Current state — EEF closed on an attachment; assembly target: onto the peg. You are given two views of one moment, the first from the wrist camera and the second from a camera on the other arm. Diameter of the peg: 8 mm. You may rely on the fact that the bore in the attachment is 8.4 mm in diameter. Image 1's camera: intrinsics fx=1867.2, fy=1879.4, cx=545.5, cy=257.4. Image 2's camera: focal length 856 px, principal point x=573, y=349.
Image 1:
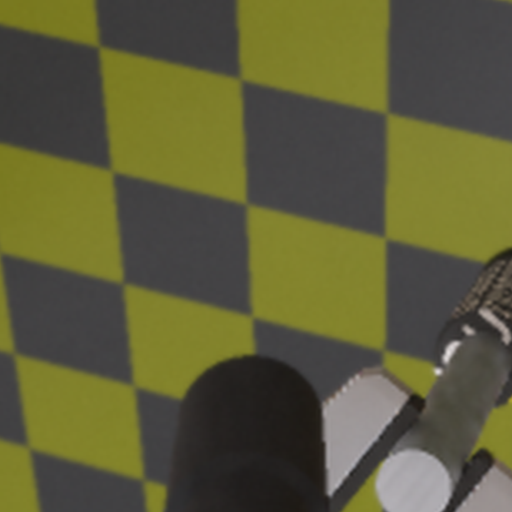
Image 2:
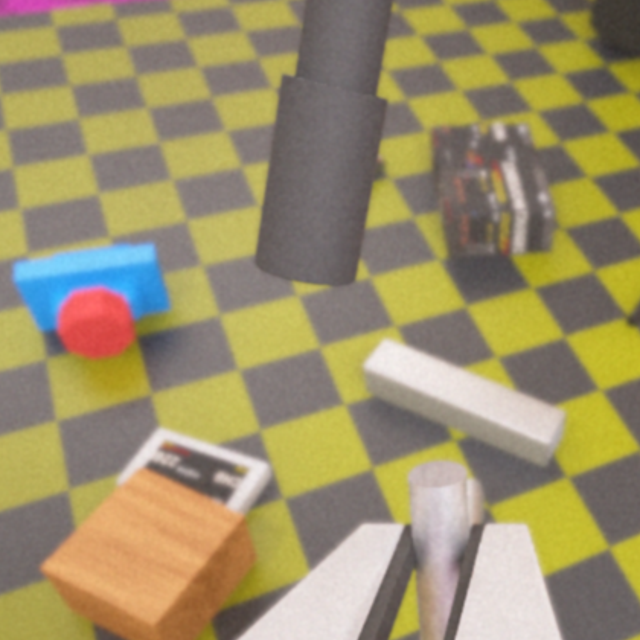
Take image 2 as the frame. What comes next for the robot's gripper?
Tilt the attachment's tail end 14° left, pivoting on its leading end. Shift the attachment 15.2 mm right and 8.6 mm toward the camera. Then slide it straight on.
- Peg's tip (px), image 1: x=413, y=486
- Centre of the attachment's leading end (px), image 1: x=250, y=422
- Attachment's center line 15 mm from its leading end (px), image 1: x=248, y=486
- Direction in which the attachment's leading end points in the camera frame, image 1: [-0.14, -0.26, 0.95]
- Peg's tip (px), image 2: x=437, y=473
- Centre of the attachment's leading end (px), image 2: x=305, y=272
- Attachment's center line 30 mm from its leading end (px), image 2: x=343, y=39
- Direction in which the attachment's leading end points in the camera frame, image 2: [-0.24, 0.94, 0.25]
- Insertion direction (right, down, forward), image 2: [0.00, 0.95, 0.33]
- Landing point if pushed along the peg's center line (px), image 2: x=325, y=458
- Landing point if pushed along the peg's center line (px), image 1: x=315, y=354
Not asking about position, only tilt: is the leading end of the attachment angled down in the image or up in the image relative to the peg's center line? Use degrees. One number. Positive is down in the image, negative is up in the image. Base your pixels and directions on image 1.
-5
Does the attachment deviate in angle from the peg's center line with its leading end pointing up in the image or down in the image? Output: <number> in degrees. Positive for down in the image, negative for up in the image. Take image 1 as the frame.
-5
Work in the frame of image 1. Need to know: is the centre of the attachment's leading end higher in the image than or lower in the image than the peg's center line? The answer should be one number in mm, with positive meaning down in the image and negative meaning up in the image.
-14.1
